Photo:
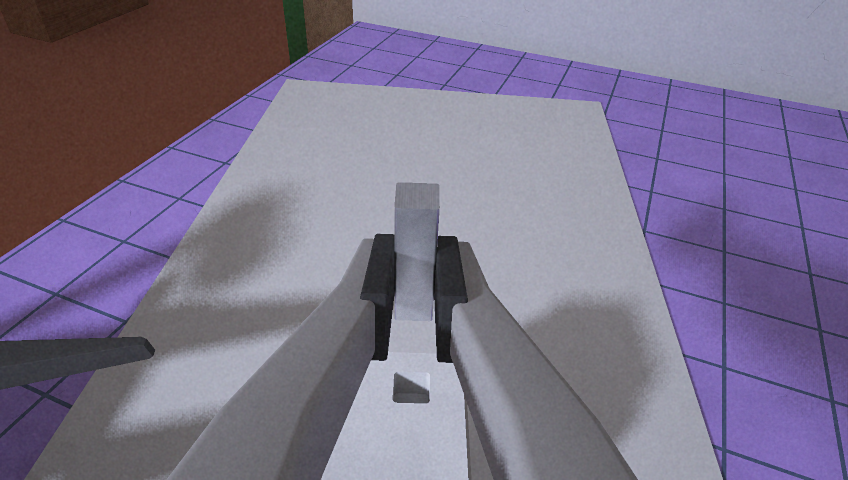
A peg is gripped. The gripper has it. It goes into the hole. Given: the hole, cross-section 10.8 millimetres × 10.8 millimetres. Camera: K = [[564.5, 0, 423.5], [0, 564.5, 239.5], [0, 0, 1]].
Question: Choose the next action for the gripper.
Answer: It's lined up and straight, so push it straight in.

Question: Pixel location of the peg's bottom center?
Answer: [413, 306]

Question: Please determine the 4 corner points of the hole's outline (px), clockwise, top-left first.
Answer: [394, 371], [430, 372], [430, 403], [392, 402]

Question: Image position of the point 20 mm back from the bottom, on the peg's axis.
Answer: [415, 247]

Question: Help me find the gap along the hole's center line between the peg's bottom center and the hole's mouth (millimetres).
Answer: 34.1

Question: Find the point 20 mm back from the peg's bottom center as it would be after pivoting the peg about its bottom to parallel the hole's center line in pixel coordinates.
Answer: [415, 247]

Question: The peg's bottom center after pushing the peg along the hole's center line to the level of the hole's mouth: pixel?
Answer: [411, 386]
